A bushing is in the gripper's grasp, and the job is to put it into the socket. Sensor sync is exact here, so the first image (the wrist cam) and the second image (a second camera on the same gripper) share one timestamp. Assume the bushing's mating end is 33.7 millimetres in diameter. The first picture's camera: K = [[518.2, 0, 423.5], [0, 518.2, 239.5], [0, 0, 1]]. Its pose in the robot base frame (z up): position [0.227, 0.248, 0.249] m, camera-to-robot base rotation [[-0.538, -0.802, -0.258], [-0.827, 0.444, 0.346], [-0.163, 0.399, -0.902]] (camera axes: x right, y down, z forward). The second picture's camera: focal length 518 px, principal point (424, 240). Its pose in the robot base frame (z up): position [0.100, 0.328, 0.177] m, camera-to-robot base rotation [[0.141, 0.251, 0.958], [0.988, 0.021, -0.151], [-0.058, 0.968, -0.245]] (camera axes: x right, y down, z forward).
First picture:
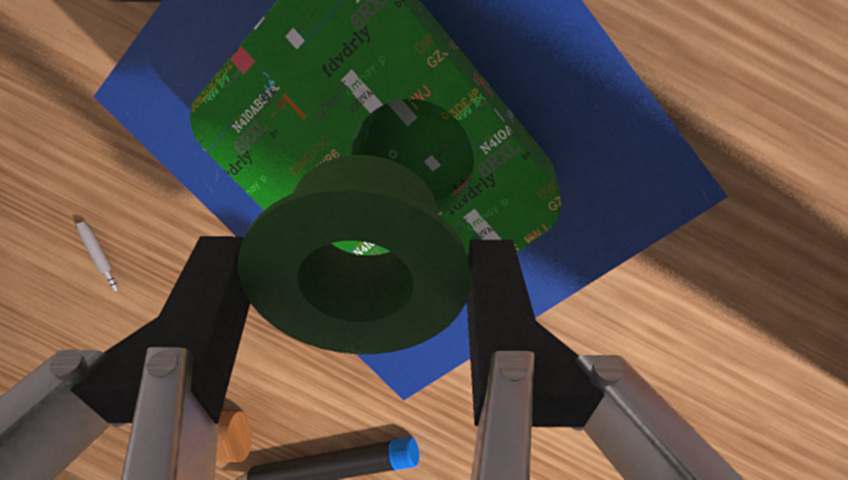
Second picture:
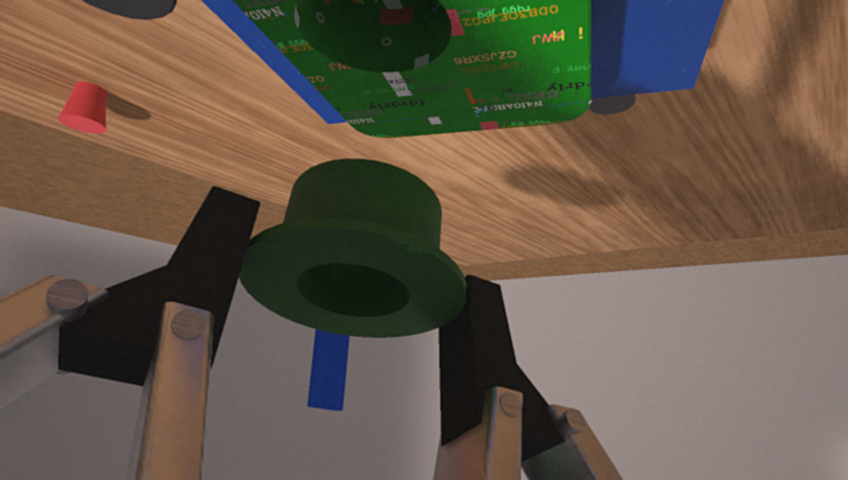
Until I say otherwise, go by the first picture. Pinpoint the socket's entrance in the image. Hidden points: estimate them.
(411, 162)
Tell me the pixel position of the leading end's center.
(364, 218)
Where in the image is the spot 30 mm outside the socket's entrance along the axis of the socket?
(389, 193)
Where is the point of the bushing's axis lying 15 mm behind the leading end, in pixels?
(358, 263)
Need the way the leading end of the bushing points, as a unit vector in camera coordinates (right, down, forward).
[0.00, -0.66, 0.76]
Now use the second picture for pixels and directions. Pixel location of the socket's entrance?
(373, 28)
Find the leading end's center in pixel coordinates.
(366, 209)
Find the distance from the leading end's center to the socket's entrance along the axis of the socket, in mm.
46
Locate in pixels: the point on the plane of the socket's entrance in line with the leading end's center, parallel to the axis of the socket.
(382, 30)
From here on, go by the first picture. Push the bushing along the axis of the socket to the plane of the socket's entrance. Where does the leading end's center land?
(404, 164)
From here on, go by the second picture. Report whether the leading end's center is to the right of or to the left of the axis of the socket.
right
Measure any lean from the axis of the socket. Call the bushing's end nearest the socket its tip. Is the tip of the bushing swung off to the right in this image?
Yes.
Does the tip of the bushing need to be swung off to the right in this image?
No.
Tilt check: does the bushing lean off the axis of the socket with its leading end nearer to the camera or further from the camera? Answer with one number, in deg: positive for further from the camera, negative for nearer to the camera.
+19
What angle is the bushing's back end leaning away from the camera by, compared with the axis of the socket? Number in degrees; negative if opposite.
-19
